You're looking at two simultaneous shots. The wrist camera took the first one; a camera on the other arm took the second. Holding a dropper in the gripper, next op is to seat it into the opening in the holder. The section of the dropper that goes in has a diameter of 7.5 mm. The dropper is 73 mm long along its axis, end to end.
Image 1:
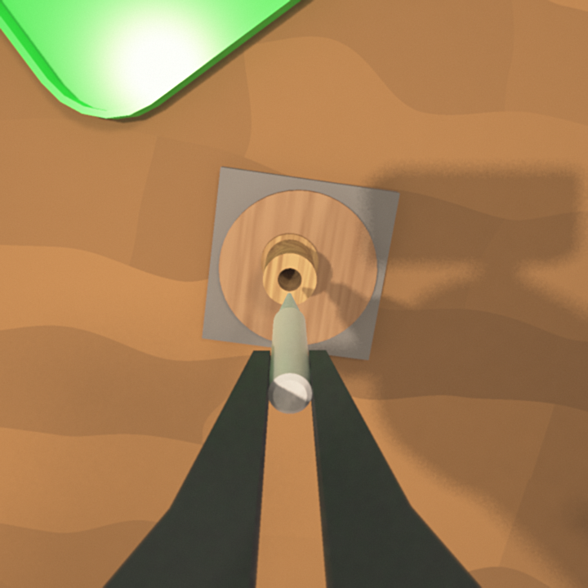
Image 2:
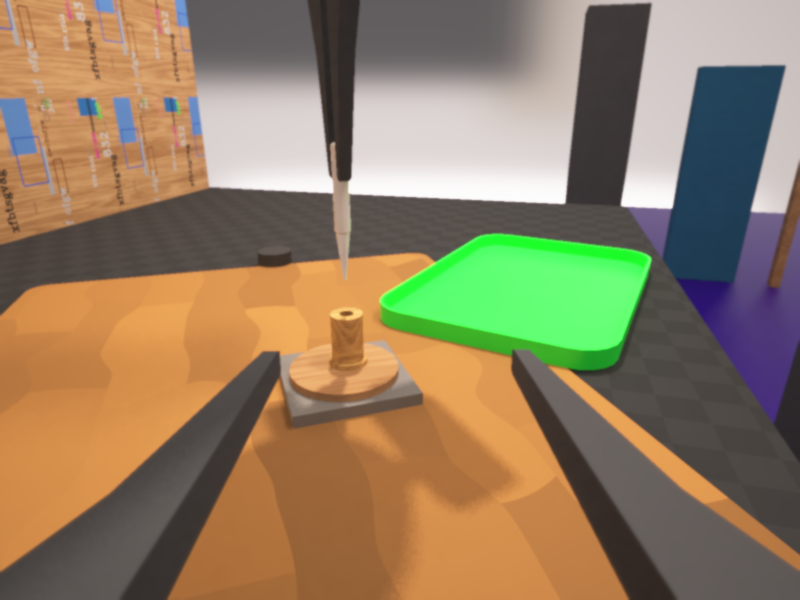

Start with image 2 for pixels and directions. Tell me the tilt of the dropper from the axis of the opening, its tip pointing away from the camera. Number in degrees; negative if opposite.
0
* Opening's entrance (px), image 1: (289, 279)
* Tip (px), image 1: (289, 295)
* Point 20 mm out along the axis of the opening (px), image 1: (289, 295)
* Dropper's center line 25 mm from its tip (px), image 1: (289, 319)
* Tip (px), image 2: (344, 279)
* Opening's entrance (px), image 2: (346, 313)
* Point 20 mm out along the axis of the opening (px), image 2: (345, 280)
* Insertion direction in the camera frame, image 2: [0.00, 0.93, 0.36]
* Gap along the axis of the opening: 20.1 mm
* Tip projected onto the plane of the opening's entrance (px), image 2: (346, 313)
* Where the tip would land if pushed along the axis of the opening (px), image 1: (289, 279)
